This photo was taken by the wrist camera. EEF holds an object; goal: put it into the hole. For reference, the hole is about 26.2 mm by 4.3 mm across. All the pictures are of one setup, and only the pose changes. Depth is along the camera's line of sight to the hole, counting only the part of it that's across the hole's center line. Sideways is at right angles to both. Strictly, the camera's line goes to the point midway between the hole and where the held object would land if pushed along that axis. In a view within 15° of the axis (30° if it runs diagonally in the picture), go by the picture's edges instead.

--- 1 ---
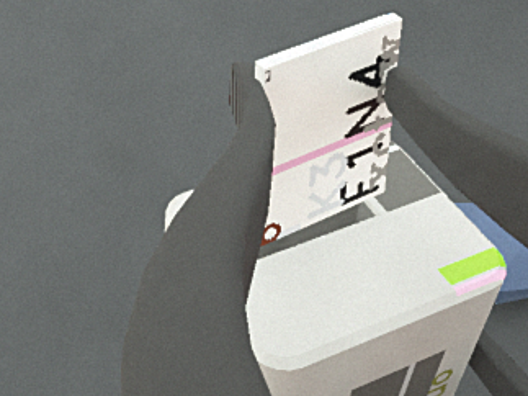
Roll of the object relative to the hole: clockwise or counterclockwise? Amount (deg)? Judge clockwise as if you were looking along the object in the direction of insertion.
Counterclockwise, 4°
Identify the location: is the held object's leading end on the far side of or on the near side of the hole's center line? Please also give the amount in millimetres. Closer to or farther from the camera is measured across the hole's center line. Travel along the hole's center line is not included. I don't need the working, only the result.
Near side, 6.0 mm
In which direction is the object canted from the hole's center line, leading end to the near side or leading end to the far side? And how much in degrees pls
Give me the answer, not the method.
Near side, 7°
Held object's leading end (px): [319, 215]

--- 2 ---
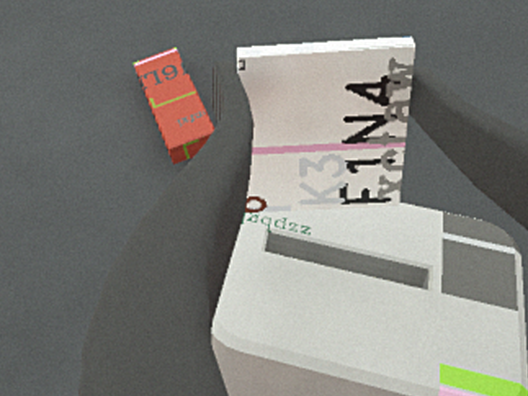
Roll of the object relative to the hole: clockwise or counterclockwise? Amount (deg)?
Counterclockwise, 14°
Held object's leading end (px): [319, 205]

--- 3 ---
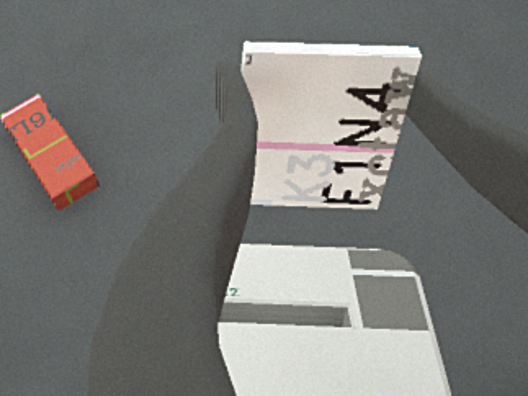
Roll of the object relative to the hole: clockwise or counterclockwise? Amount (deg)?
0°
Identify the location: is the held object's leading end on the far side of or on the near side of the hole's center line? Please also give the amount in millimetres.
0.0 mm
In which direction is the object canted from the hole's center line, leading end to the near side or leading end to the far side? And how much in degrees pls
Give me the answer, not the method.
0°
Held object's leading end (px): [299, 202]

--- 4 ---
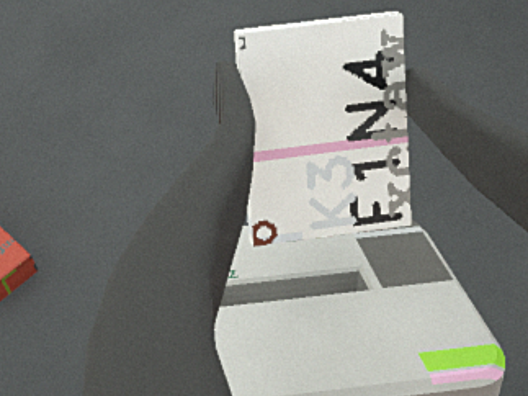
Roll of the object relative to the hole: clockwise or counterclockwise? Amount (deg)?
Counterclockwise, 1°
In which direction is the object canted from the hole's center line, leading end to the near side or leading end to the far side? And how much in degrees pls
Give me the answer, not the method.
Near side, 18°
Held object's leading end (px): [330, 234]

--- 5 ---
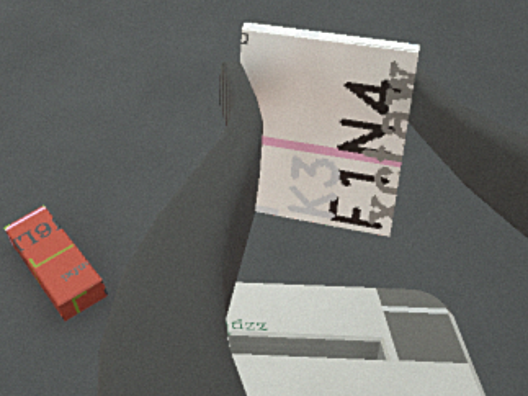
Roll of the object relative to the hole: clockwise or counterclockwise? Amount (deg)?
Clockwise, 16°
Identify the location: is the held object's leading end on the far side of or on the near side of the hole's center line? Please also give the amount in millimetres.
Near side, 2.6 mm
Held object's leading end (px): [309, 218]

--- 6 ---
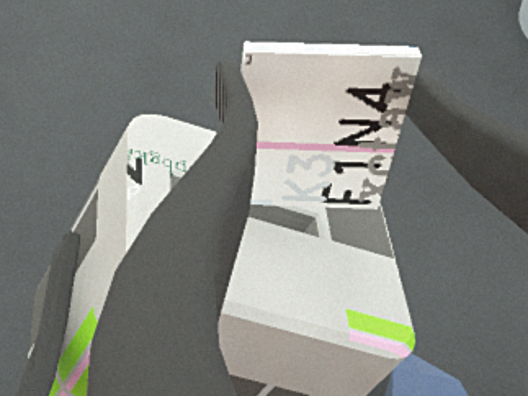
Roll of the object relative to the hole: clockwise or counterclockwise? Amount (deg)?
0°
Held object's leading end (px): [299, 202]

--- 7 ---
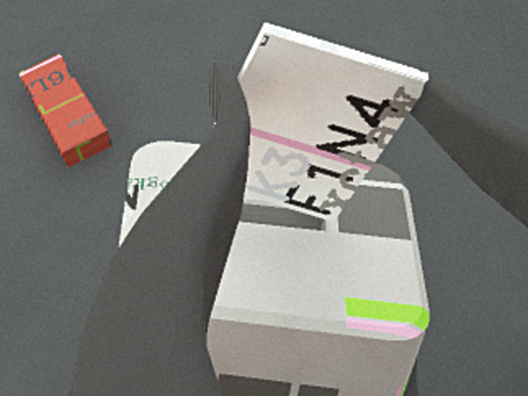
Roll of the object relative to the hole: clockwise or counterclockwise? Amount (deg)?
0°
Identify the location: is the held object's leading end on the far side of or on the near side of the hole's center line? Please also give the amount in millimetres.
Near side, 2.8 mm
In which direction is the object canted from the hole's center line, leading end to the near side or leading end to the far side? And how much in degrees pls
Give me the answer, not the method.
0°
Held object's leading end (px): [261, 196]

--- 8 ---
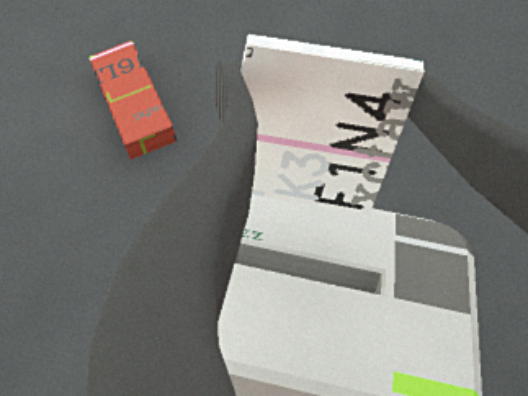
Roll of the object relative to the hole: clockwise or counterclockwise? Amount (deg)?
Counterclockwise, 4°
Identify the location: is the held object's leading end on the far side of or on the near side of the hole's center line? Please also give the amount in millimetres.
Far side, 5.8 mm
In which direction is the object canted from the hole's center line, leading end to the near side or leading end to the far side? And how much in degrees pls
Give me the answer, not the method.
Far side, 1°
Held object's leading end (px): [292, 197]
